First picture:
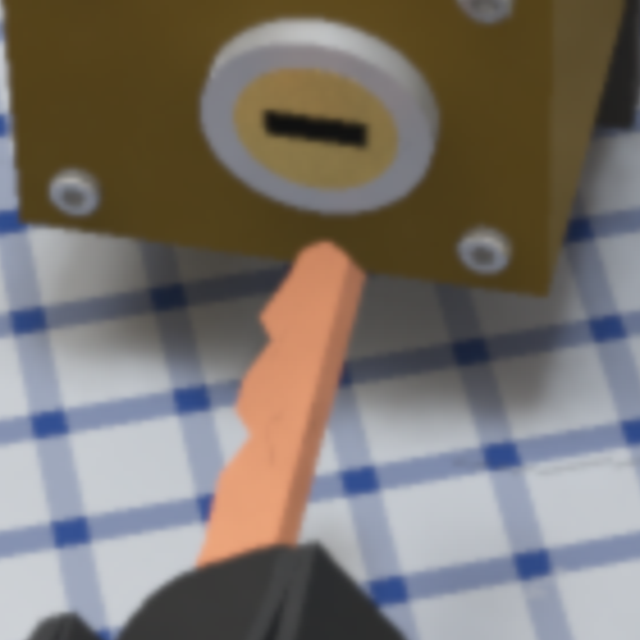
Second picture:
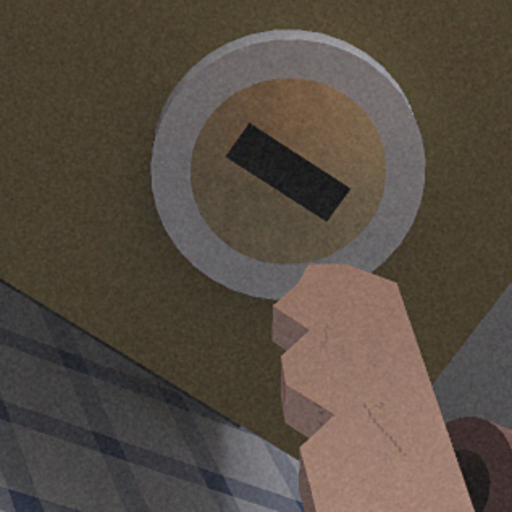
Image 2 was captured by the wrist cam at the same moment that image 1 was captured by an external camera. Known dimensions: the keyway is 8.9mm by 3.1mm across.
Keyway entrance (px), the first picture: (316, 129)
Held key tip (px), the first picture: (323, 254)
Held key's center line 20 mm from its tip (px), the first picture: (274, 438)
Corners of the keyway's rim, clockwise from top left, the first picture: (263, 108), (368, 123), (368, 149), (264, 134)
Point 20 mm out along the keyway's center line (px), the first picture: (259, 302)
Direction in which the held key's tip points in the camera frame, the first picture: [0.10, -0.64, 0.76]
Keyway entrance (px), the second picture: (288, 172)
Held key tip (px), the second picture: (327, 280)
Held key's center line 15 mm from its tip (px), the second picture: (352, 389)
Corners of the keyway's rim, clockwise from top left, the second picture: (249, 122), (351, 188), (326, 222), (224, 156)
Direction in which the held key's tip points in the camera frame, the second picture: [-0.03, -0.28, 0.96]
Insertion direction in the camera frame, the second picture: [-0.01, -0.26, 0.97]
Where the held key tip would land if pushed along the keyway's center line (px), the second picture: (315, 215)
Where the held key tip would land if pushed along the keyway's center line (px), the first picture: (356, 147)
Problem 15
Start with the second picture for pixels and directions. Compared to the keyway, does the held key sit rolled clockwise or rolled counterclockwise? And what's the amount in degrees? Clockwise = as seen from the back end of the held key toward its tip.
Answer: Counterclockwise, 33.4 degrees
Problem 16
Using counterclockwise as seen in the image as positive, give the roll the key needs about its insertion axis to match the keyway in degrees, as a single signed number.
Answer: -33.4
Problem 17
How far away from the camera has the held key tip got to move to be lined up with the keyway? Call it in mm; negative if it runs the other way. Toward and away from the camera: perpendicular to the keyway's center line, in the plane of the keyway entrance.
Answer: -3.5
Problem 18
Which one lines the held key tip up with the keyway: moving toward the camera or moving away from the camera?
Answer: Toward
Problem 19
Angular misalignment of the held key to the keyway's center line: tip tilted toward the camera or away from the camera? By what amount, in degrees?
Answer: Toward, 1.5 degrees
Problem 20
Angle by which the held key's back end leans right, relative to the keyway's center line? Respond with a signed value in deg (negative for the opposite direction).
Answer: +1.3
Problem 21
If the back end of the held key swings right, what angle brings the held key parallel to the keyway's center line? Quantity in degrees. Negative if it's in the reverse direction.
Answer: -1.3
